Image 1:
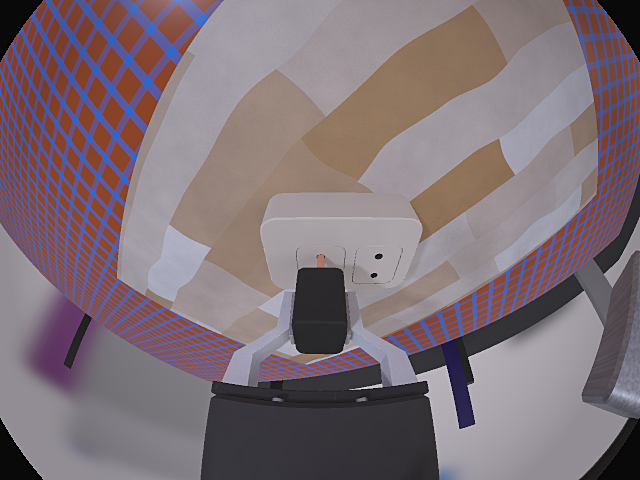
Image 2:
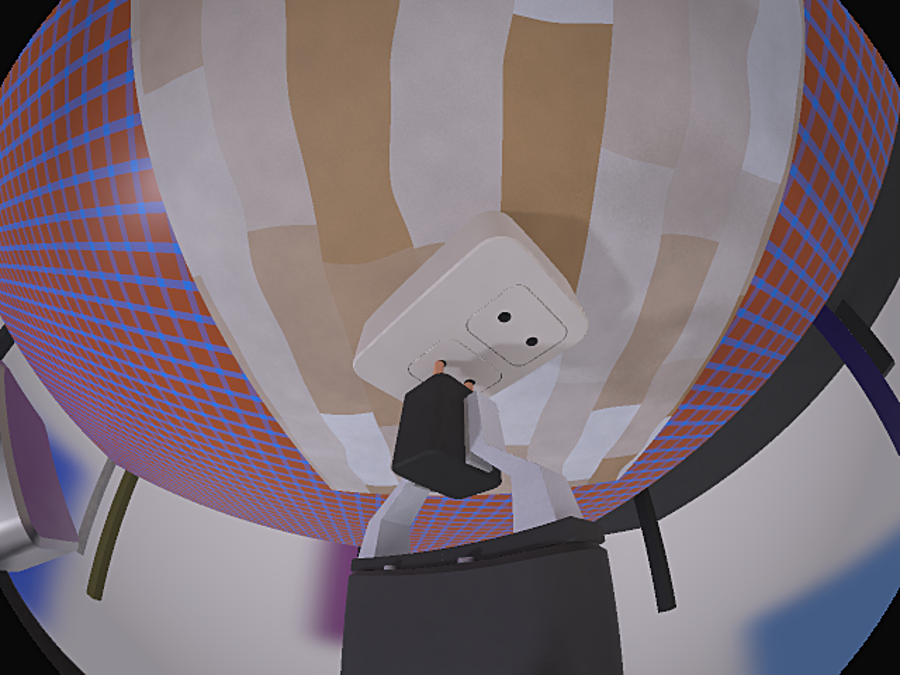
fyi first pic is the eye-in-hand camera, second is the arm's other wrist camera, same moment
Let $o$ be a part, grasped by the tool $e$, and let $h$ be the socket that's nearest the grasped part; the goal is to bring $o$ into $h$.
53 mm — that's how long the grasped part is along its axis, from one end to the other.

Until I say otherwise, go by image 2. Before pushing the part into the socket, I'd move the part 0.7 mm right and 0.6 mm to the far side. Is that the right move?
Not yet. Swing the part's tail end 3° right, pivoting on its tip. Then make that move, and guide it straight in.
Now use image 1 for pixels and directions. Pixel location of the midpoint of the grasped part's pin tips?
(320, 267)
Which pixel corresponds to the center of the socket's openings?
(320, 267)
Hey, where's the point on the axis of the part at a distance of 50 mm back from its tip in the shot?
(319, 335)
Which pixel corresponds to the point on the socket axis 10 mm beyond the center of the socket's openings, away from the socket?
(320, 279)
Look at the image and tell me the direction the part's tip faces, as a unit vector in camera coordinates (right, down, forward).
[0.01, -0.62, 0.79]
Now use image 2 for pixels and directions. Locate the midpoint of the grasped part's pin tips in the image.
(454, 374)
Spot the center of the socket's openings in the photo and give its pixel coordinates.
(455, 373)
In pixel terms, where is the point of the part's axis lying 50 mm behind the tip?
(447, 472)
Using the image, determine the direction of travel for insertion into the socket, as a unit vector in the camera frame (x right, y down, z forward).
[0.00, -0.66, 0.75]
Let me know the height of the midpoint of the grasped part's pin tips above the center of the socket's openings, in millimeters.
0.8 mm
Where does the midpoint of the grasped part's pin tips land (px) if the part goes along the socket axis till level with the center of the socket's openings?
(454, 372)
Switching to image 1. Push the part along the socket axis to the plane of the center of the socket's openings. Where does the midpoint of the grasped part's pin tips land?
(320, 266)
